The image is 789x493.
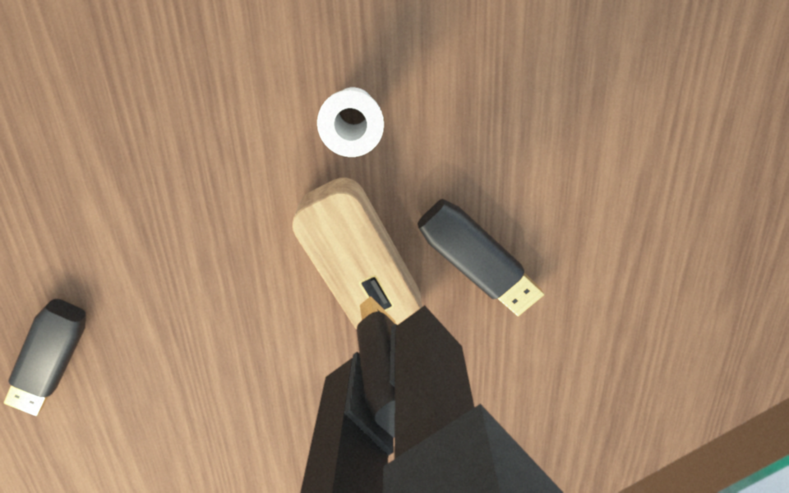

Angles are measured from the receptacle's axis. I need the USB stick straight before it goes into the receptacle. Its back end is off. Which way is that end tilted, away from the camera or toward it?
Toward the camera.

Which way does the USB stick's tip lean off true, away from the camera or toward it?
Away

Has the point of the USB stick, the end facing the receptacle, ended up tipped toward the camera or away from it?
Away from it

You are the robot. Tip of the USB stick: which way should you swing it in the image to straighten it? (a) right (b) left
a

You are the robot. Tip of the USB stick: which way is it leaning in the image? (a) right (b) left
b

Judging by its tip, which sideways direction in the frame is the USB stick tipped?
Left

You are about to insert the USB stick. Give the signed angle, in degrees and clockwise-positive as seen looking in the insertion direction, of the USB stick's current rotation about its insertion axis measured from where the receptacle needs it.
-13°

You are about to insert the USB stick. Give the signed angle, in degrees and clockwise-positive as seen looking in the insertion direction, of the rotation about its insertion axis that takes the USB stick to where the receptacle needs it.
+13°

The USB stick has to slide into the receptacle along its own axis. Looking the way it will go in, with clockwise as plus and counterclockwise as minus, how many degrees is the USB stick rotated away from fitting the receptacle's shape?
-13°
